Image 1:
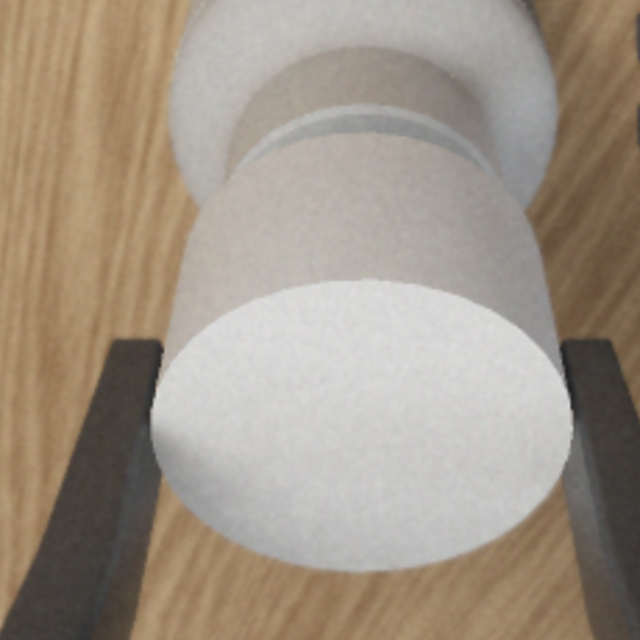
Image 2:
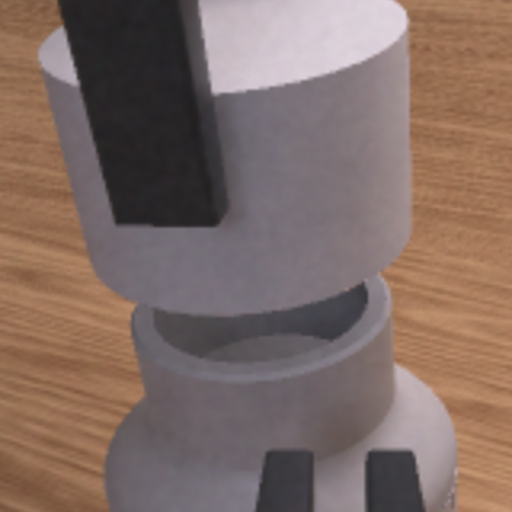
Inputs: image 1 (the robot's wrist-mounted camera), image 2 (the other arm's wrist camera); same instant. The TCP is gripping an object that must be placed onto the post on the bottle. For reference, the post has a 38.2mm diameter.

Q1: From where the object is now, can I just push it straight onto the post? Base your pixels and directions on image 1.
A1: Yes. It's lined up and straight, so push it straight on.
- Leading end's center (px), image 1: [361, 291]
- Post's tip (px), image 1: [364, 241]
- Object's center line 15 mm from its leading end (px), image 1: [361, 374]
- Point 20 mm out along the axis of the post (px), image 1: [364, 341]
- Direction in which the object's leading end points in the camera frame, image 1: [0.00, -0.71, 0.70]
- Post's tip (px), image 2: [260, 302]
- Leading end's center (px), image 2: [251, 234]
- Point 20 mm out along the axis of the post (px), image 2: [242, 167]
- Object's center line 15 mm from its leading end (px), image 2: [236, 124]
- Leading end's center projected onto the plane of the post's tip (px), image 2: [260, 301]
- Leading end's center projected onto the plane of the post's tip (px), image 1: [361, 241]

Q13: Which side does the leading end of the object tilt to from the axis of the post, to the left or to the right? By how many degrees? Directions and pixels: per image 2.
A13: 0°
